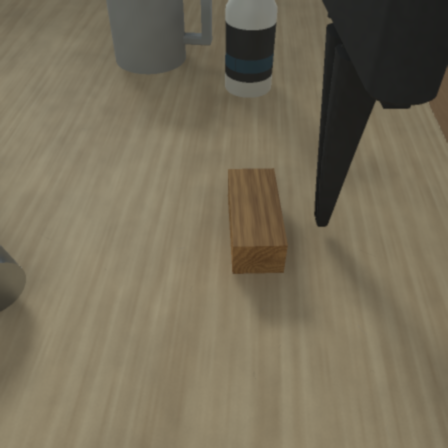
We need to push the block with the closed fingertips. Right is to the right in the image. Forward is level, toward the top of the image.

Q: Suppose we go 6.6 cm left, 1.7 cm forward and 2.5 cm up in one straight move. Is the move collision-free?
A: No.
